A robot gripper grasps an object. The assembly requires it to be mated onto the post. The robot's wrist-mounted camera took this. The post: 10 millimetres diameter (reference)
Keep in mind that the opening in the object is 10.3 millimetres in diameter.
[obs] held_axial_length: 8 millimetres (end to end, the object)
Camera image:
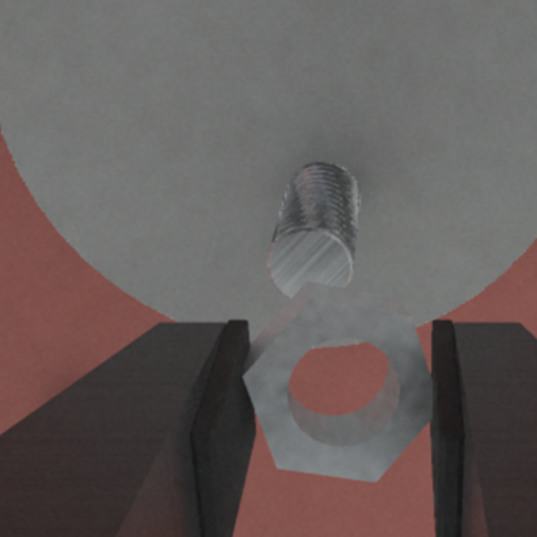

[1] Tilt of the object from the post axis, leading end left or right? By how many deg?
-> Left, 6 deg

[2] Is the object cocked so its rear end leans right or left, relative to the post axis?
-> Right

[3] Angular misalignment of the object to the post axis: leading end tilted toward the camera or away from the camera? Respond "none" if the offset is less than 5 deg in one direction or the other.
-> Away

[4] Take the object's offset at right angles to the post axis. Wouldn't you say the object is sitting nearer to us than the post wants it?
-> No

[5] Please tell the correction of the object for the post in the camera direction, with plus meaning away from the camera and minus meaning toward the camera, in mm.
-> -3 mm

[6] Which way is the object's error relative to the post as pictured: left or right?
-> Right

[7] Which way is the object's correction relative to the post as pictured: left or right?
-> Left

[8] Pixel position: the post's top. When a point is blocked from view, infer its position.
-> [309, 267]

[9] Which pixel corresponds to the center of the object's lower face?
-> [336, 366]

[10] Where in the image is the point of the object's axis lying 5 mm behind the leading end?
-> [340, 381]

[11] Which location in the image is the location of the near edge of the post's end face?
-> [315, 229]

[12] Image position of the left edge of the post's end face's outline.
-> [267, 261]

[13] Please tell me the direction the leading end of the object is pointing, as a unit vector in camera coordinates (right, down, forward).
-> [-0.15, -0.15, 0.98]

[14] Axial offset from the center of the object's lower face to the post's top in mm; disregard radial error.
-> 15 mm

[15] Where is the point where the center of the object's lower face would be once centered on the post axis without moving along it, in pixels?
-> [296, 336]

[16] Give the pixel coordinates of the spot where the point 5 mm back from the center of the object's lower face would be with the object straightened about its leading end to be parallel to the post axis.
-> [332, 395]
